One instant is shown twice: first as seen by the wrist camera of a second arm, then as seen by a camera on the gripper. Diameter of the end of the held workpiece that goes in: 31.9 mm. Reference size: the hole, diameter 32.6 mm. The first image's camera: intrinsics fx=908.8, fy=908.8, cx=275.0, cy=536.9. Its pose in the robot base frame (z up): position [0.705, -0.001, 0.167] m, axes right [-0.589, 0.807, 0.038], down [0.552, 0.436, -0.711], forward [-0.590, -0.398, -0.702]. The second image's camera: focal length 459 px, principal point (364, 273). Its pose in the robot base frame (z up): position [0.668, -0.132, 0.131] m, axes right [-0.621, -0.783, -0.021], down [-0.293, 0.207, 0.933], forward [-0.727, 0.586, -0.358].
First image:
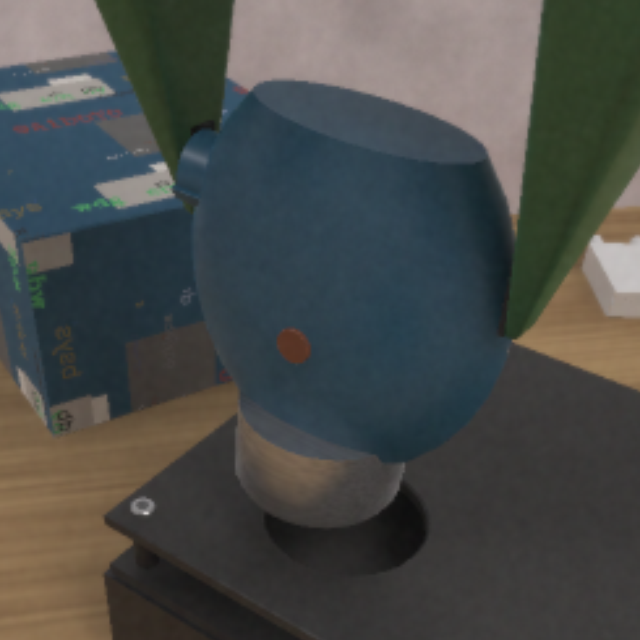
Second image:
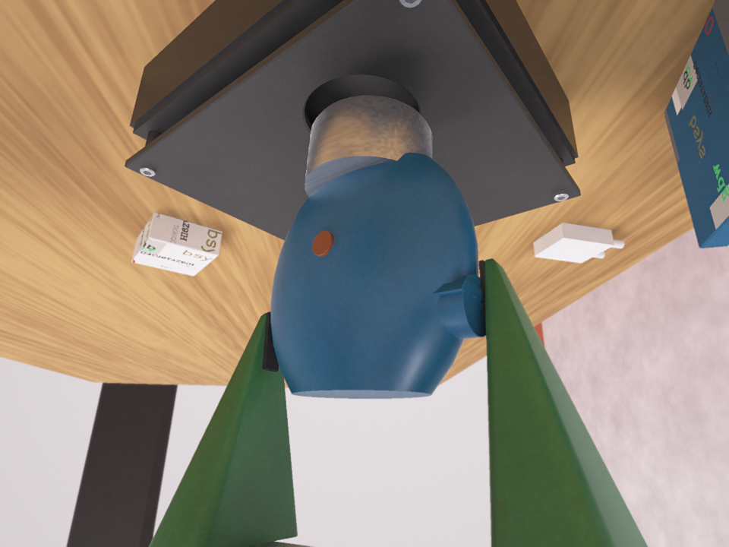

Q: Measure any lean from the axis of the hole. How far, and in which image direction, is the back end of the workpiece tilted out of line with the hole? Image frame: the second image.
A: 2° to the left
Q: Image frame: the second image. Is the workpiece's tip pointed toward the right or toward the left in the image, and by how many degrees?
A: Toward the right, 2°
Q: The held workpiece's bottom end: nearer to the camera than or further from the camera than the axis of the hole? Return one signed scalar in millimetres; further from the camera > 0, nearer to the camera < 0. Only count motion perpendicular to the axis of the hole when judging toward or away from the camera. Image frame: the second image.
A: -5.8
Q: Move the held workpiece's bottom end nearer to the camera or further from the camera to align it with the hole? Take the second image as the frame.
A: further
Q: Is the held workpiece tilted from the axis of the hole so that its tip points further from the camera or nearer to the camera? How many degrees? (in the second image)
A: nearer, 1 degree
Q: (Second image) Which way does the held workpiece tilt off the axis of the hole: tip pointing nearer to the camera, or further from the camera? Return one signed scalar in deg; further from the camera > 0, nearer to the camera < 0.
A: -1
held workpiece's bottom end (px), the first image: (317, 472)
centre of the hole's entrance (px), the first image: (345, 514)
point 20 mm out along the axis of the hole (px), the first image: (355, 435)
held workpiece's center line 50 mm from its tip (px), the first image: (350, 230)
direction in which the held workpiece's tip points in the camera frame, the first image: [-0.07, 0.69, 0.72]
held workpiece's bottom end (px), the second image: (371, 135)
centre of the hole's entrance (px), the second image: (361, 119)
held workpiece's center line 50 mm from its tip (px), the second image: (360, 319)
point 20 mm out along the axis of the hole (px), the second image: (360, 180)
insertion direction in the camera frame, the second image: [0.02, -0.93, 0.36]
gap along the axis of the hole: 9.9 mm
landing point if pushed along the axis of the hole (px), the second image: (372, 105)
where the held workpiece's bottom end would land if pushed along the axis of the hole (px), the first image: (314, 509)
